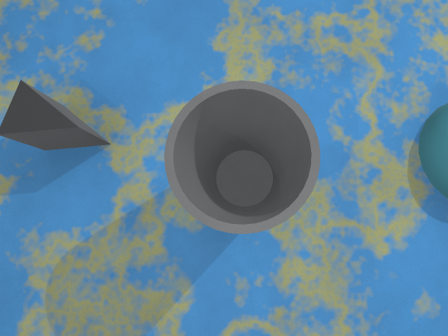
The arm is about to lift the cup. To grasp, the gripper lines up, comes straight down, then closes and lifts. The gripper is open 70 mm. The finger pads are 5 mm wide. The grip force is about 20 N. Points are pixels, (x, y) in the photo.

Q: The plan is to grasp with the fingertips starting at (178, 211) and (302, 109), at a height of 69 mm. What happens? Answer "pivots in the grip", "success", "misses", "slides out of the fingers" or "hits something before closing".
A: success
